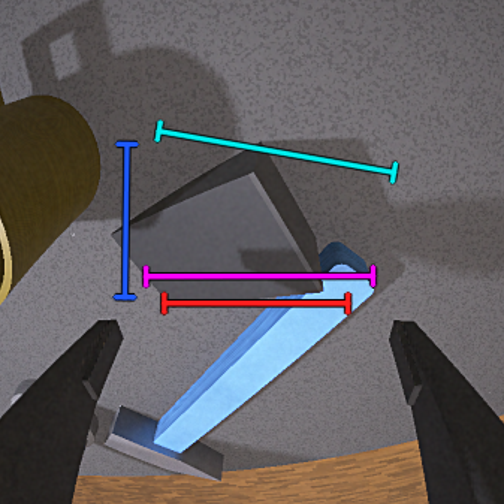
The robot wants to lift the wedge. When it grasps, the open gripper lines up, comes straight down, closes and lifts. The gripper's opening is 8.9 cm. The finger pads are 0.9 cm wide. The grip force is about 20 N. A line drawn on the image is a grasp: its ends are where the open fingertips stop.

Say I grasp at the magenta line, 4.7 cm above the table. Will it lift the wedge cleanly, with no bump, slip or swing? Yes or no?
No
